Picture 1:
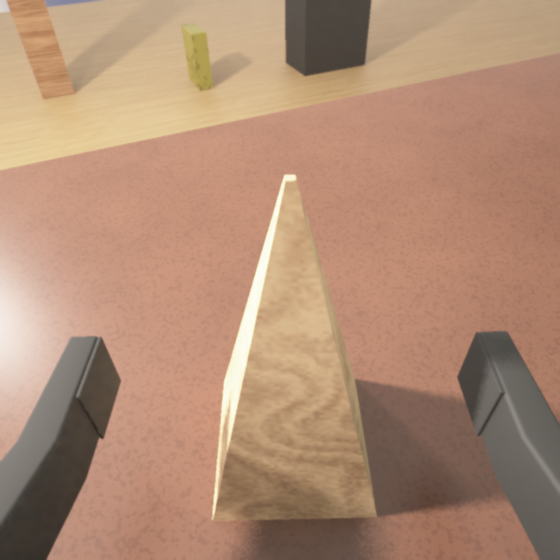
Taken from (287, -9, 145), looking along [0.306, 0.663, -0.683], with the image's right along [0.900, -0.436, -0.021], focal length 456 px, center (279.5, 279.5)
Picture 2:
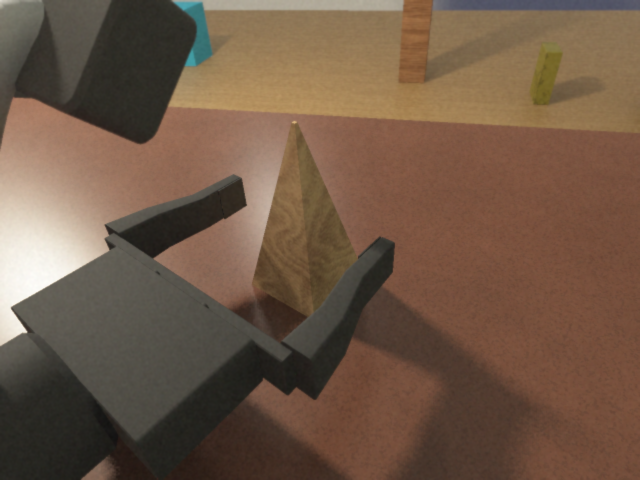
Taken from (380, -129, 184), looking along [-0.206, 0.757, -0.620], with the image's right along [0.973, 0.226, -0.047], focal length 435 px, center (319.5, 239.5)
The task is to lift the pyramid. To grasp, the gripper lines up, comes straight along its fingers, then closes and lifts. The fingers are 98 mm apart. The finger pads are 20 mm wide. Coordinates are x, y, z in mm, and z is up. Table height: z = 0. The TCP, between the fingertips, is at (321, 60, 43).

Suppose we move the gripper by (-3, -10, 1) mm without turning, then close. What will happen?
It's held firmly, and lifts cleanly.

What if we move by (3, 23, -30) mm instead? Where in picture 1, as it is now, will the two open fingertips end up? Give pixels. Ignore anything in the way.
(130, 359) and (404, 356)

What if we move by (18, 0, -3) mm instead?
(177, 343) and (511, 339)
